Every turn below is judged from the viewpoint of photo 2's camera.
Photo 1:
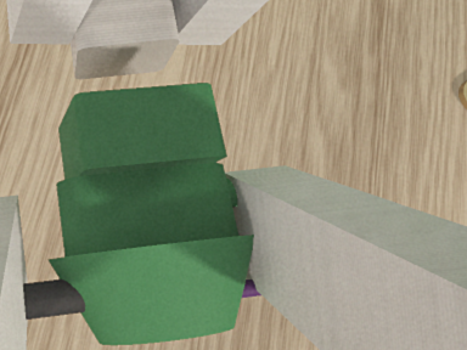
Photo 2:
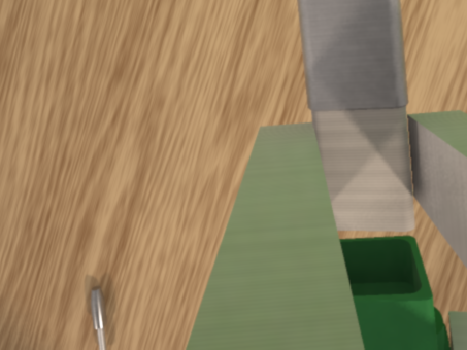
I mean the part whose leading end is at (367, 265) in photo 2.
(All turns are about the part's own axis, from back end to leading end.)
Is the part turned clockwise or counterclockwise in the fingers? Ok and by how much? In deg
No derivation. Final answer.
Counterclockwise, 7°
